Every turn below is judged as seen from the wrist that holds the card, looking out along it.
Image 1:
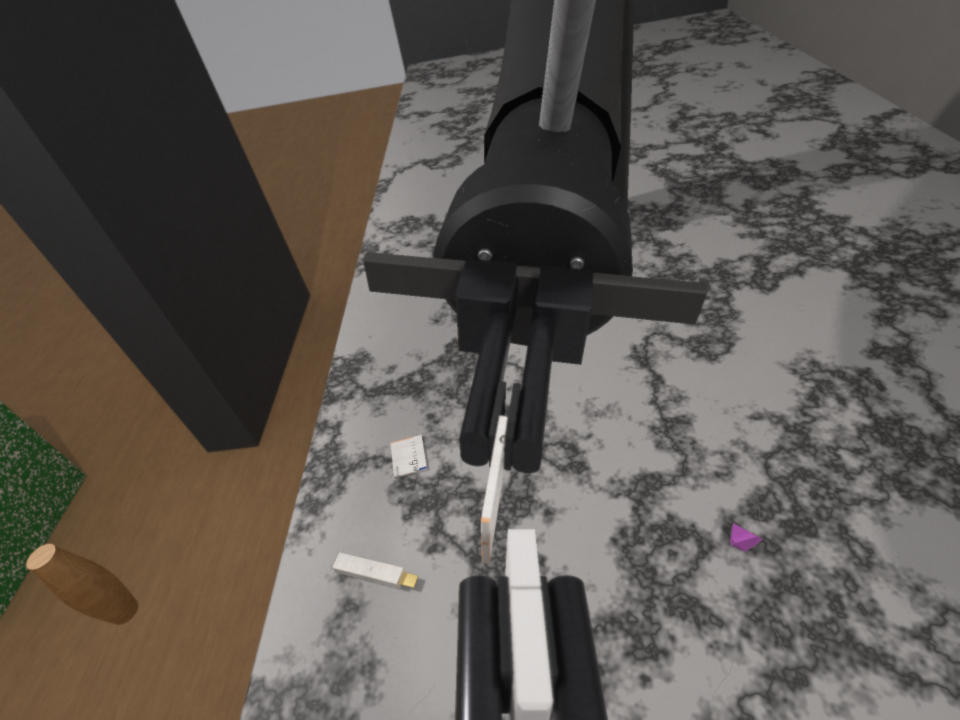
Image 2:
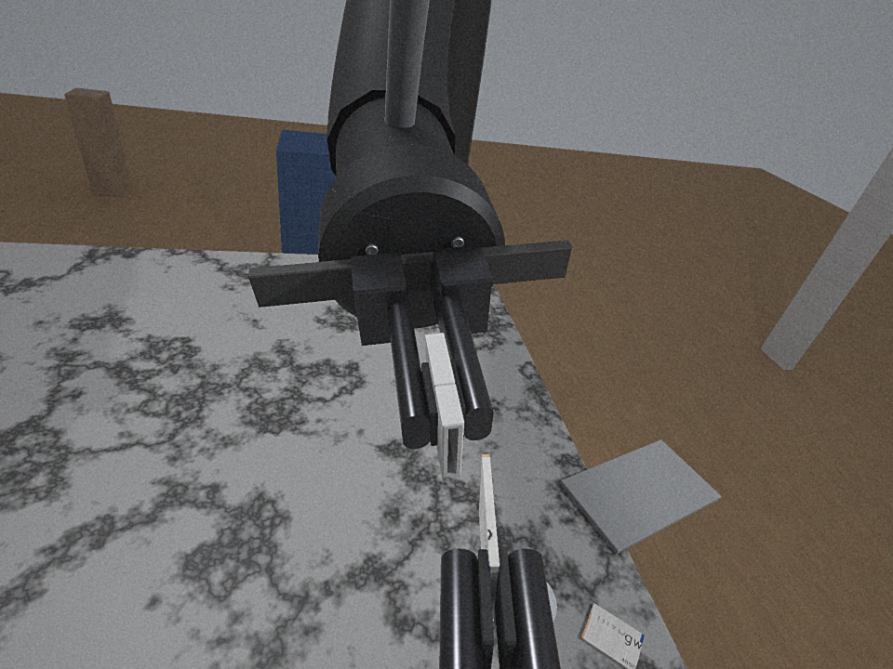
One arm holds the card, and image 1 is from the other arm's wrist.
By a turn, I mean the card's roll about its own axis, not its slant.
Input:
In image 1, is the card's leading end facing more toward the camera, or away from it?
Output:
Toward
